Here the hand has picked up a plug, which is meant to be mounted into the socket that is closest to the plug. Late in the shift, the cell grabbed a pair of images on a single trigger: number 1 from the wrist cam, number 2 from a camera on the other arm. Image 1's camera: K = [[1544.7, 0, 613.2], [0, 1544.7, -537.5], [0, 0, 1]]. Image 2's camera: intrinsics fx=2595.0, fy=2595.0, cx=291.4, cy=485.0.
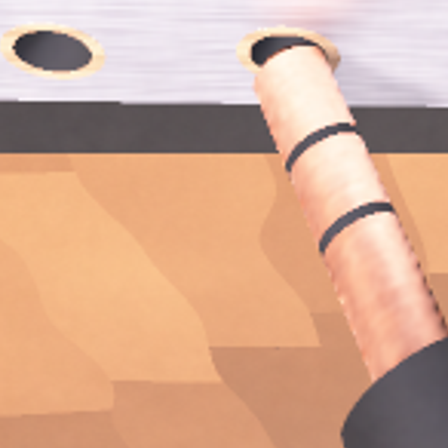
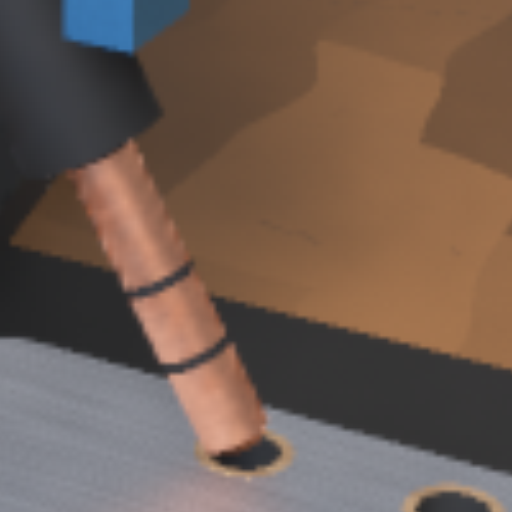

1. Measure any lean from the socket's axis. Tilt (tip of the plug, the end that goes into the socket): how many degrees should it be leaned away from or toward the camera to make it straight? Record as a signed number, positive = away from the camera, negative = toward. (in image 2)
11°
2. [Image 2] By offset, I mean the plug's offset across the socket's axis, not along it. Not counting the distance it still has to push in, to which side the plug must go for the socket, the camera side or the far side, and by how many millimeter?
To the far side, 0.7 mm.
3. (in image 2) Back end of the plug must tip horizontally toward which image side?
Right
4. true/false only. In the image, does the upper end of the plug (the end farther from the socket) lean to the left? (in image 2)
true
